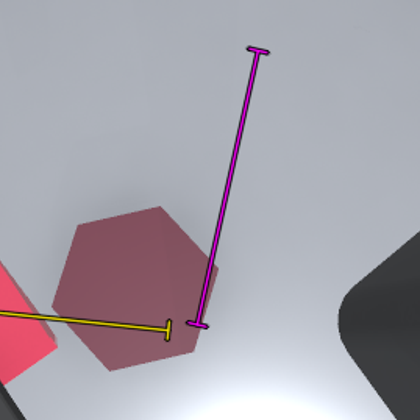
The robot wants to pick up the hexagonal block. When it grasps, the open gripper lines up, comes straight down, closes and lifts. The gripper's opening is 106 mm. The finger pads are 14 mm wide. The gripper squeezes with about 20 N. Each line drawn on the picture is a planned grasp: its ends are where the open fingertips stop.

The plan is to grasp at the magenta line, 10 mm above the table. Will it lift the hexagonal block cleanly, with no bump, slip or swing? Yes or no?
No
